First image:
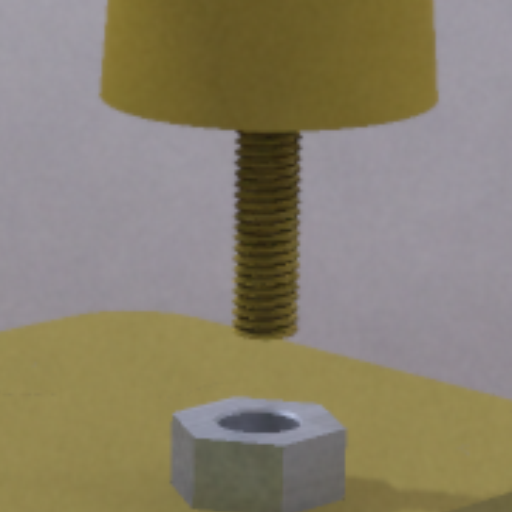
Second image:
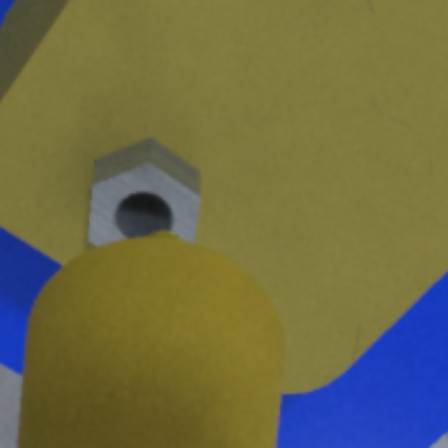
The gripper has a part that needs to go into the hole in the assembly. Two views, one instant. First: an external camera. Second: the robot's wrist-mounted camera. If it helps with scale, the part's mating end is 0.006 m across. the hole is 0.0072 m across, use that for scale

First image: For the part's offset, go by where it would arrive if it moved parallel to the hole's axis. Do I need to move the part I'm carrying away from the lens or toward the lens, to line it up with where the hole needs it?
I need to move it toward the lens.

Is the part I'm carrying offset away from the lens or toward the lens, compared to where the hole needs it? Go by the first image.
It's offset away from the lens.

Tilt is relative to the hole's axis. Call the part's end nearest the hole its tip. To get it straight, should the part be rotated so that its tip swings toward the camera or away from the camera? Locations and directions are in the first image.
Toward the camera

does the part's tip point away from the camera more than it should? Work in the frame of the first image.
yes
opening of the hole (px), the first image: [258, 420]
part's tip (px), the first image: [265, 331]
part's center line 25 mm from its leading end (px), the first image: [269, 53]
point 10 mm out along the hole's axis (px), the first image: [261, 309]
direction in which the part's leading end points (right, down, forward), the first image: [-0.03, 0.99, 0.17]
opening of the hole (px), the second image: [143, 219]
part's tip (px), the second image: [164, 250]
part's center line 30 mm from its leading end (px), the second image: [151, 400]
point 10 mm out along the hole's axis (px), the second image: [141, 262]
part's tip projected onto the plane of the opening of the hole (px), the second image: [165, 219]
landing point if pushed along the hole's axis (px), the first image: [263, 411]
